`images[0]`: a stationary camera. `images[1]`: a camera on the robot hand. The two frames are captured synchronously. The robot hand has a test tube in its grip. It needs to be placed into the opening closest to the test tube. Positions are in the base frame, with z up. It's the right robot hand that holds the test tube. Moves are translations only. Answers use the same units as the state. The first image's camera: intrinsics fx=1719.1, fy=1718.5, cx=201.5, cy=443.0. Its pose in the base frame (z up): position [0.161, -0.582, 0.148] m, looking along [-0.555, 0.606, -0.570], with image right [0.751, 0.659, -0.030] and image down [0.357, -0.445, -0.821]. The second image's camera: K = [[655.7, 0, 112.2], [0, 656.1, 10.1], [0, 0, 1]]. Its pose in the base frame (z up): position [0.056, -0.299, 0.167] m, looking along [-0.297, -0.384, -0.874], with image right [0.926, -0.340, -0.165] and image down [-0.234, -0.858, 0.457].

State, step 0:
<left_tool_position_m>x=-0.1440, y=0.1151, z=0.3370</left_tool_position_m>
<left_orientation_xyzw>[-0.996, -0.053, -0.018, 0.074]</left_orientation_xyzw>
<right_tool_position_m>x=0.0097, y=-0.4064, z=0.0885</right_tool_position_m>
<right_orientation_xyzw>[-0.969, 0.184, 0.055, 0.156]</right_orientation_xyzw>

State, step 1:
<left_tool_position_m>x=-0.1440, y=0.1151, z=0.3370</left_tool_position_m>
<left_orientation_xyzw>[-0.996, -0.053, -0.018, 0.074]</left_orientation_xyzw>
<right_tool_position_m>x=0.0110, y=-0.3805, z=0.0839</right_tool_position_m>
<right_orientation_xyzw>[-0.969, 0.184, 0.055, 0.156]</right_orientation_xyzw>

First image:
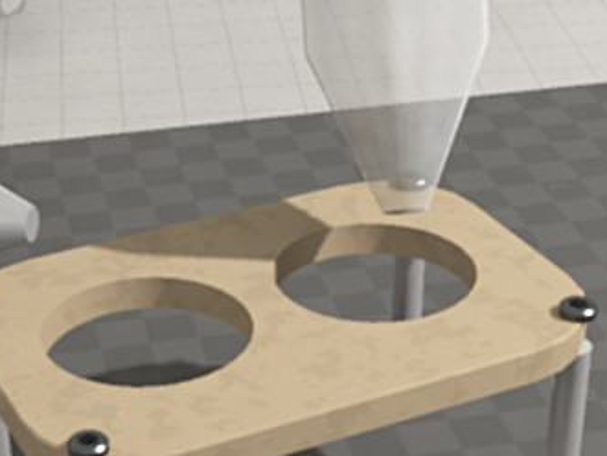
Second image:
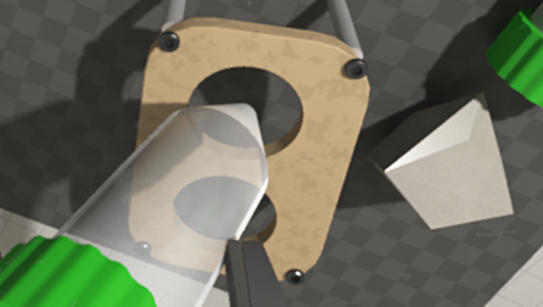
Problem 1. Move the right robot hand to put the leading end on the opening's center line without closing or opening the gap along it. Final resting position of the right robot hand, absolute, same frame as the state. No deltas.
x=0.0098, y=-0.3860, z=0.0839

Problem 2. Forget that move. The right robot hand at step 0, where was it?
x=0.0097, y=-0.4064, z=0.0885
